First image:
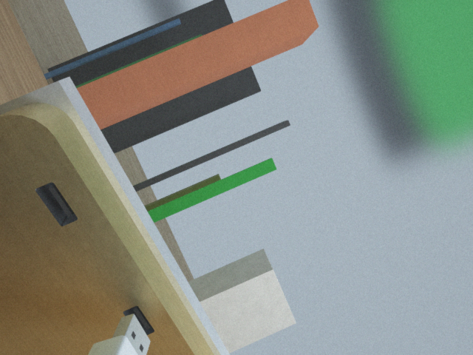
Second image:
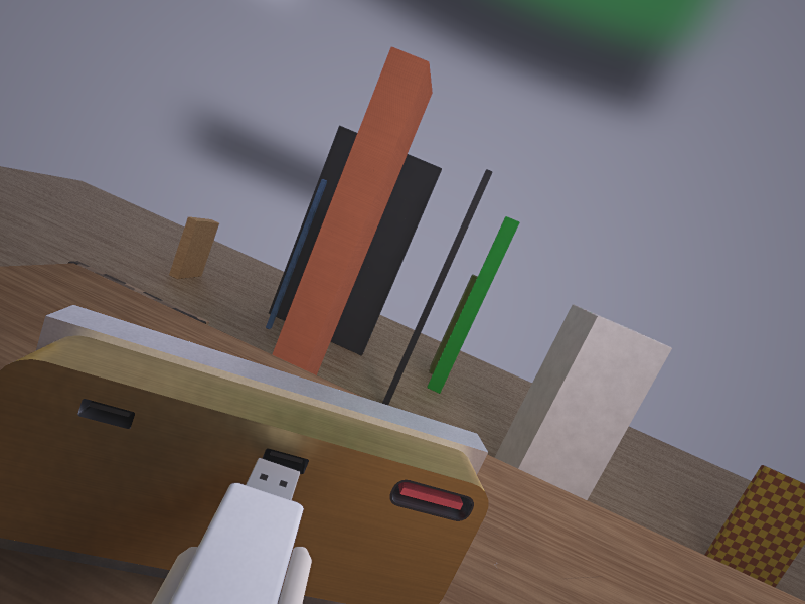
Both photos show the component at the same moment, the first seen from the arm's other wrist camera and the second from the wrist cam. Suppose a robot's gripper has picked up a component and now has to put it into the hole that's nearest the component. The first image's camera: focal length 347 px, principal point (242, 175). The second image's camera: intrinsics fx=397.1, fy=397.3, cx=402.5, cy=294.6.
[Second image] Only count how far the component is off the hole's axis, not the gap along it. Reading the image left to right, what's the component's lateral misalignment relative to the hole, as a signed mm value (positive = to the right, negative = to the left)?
-2 mm

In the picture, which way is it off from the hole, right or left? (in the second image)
left

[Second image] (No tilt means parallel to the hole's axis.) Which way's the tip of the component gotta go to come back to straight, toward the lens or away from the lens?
Away

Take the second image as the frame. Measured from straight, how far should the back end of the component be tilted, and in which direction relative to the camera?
9°, toward the camera

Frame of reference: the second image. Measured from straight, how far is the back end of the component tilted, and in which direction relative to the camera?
9°, away from the camera

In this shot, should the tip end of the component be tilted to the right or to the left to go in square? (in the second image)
It should be tilted to the left.

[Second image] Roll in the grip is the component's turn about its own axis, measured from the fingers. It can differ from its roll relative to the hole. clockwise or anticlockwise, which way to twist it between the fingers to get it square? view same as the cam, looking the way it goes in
anticlockwise

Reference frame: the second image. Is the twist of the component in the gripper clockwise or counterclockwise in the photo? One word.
clockwise

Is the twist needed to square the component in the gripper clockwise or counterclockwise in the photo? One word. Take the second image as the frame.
counterclockwise
